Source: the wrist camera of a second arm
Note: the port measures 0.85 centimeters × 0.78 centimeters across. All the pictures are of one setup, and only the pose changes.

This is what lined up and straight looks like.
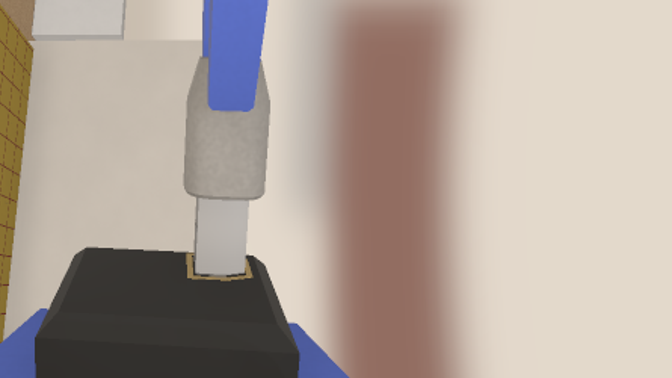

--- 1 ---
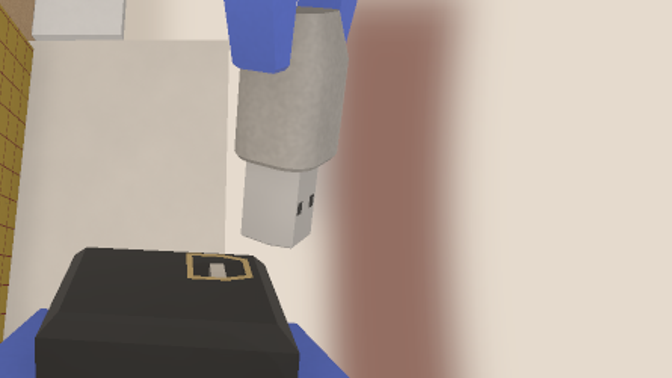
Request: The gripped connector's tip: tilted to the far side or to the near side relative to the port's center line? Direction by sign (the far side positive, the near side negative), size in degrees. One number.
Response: 8
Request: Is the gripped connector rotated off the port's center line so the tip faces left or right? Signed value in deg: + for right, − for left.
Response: -1

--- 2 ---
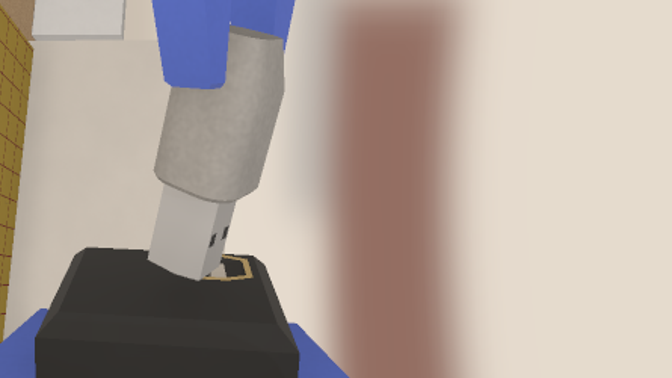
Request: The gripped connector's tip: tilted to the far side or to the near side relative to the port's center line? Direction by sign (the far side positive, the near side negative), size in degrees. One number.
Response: 7
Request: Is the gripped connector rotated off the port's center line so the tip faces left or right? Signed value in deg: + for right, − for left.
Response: -10

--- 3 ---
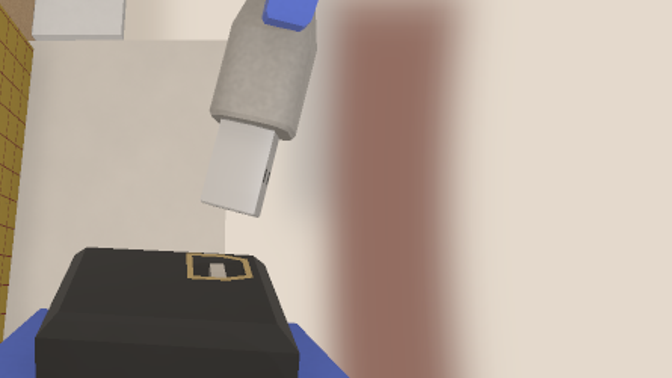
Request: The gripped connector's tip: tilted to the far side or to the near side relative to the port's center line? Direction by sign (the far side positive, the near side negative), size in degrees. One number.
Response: -16
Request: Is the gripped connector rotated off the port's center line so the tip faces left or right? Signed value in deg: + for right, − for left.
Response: -11

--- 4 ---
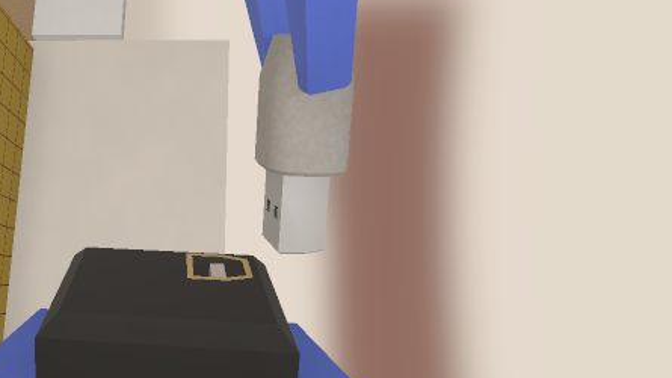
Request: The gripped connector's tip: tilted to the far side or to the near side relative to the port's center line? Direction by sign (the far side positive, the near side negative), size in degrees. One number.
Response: 0
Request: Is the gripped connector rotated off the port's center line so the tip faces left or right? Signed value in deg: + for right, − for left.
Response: 0
